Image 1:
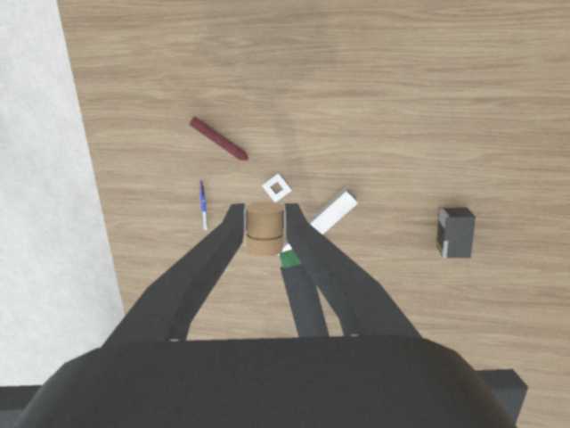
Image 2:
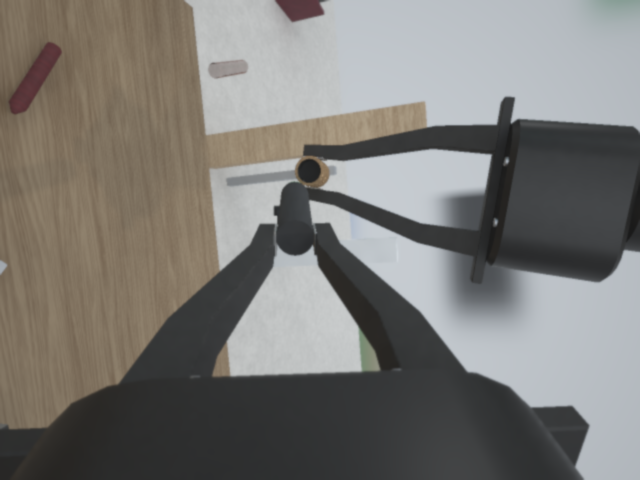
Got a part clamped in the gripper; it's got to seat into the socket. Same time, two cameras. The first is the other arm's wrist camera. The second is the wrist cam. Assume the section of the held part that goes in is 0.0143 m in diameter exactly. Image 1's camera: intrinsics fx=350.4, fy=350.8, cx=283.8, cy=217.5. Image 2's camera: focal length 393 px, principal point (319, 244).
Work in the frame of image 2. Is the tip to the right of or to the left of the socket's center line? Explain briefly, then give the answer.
Tip at (294, 192), socket at (309, 170)
Gap along the axis ≈ 3.1 mm
Pushed straight in, it lands at (295, 192)
Its miss has a component of 13.4 px left
Scale that way ≈ 1.53 px/mm
Offset = 13.4 / 1.53 = 8.8 mm
=> Left
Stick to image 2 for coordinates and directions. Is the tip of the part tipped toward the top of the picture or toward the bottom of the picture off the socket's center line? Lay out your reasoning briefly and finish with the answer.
Tip at (294, 192)
50 mm back along its center line: (294, 216)
If it were straight, that would be at (270, 187)
The difference has a component of 28.5 px toward the bottom of the picture
At about 1.96 px/mm, that's 28.5 / 1.96 = 14.5 mm
Its rear end leans asin(14.5 / 50) = 17° that way, so its tip points toward the top of the picture
=> Up
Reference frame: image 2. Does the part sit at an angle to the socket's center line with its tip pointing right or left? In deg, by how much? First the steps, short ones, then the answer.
Tip at (294, 192)
50 mm back along its center line: (294, 216)
If it were straight, that would be at (270, 187)
The difference has a component of 22.6 px right
At about 1.88 px/mm, that's 22.6 / 1.88 = 12.0 mm
Its rear end leans asin(12.0 / 50) = 14° that way, so its tip points left
=> 14° left
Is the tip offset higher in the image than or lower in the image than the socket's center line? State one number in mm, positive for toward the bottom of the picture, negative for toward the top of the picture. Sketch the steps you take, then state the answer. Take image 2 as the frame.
Tip at (294, 192), socket at (309, 170)
Gap along the axis ≈ 3.1 mm
Pushed straight in, it lands at (295, 192)
Its miss has a component of 21.2 px toward the bottom of the picture
Scale that way ≈ 1.59 px/mm
Offset = 21.2 / 1.59 = 13.3 mm
=> 13.3
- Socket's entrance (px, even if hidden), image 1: (264, 249)
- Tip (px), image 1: (291, 250)
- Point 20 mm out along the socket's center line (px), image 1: (265, 284)
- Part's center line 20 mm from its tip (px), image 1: (300, 285)
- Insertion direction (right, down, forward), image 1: [0.01, -0.96, -0.29]
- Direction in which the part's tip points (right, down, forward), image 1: [-0.26, -0.97, -0.02]
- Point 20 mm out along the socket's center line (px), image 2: (301, 167)
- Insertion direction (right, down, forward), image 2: [0.19, -0.09, 0.98]
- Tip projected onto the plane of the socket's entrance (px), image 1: (291, 245)
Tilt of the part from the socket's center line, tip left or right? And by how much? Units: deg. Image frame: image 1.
16° left
